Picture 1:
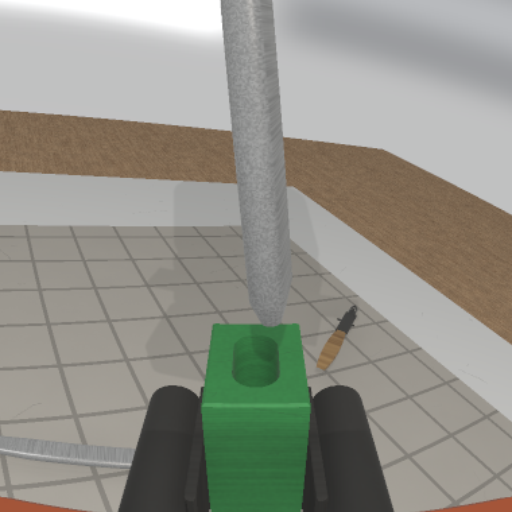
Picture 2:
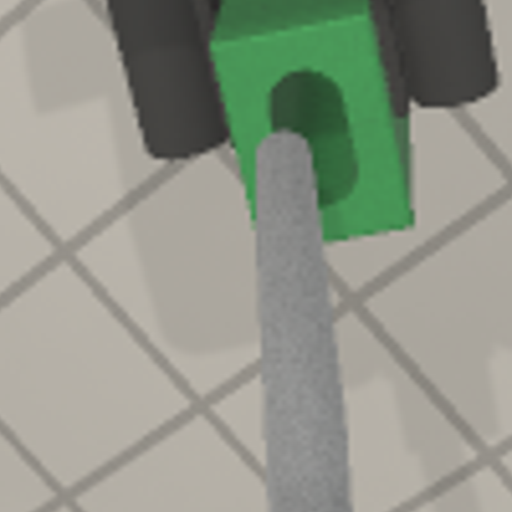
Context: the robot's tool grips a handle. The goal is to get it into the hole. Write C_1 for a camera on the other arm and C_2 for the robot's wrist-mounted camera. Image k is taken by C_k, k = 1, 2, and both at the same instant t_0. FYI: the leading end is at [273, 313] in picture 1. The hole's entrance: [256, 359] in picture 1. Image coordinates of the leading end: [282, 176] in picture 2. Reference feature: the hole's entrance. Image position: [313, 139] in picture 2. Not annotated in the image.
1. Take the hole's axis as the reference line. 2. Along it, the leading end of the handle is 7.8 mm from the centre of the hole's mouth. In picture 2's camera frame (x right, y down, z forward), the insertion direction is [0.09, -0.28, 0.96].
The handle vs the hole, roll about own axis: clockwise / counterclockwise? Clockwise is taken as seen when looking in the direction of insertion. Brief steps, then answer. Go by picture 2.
Across its leading end, its midline runs from [265, 177] to [298, 176]
Matched to the hole, that would run from [265, 180] to [298, 173]
So it's rolled about 12° clockwise
So: clockwise
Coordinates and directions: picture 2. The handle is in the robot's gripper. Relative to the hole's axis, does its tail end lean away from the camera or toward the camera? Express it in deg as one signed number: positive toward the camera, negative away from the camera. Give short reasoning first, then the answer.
If it were straight, the handle would be seen about 22° from end-on
It's seen about 20° from end-on
Its tail end leans 22 - 20 = 2° toward the camera, so its leading end points away from the camera
So: +2
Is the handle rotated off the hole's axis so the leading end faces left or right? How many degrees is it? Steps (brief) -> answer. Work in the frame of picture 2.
Leading end at [282, 176]
50 mm back along its center line: [306, 461]
If it were straight, that would be at [239, 477]
The difference has a component of 64.1 px right
At about 16.61 px/mm, that's 64.1 / 16.61 = 3.9 mm
Its tail end leans asin(3.9 / 50) = 4° that way, so its leading end points left
So: left, 4°
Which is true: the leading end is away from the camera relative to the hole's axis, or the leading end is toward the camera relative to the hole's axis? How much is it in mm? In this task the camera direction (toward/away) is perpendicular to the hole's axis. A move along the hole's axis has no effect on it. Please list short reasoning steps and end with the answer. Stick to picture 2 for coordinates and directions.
Picture 2: leading end at [282, 176], hole at [313, 139]
Picture 1: leading end at [273, 313], hole at [256, 359]
Let g be the gap along the axis, d the offset away from picture 2's camera, and s the offset to the right in picture 2
s ≈ -2.3 mm
In picture 2 it looks 3.4 mm out along the axis: 0.35 g + 0.94 d + 0.02 s = 3.4
In picture 1 it looks 6.3 mm out along the axis: 0.8 g + 0.56 d + 0.19 s = 6.3
Solving: g = 7.9 mm, d = 0.7 mm
So: away, 0.7 mm
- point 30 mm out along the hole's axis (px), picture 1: [256, 156]
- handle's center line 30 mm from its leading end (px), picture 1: [255, 93]
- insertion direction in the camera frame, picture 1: [0.00, 0.96, 0.29]
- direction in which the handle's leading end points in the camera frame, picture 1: [0.08, 0.95, 0.30]
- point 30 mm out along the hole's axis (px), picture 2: [299, 280]
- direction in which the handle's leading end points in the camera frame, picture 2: [0.01, -0.26, 0.97]
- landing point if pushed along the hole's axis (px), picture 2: [286, 144]
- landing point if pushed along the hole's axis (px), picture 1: [272, 359]
